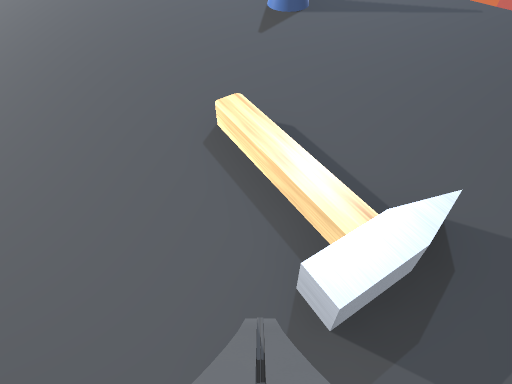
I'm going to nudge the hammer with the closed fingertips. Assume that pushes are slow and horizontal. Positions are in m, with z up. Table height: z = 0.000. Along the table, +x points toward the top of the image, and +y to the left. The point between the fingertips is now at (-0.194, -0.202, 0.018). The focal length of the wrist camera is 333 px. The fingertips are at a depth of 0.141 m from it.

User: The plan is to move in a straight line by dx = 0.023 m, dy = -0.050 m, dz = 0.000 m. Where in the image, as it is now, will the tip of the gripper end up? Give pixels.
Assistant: (366, 276)

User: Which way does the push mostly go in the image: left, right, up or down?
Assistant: right

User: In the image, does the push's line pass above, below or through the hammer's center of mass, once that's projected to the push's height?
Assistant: Below it

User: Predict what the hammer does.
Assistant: It slides, and turns counterclockwise by about 15° (seen from above).
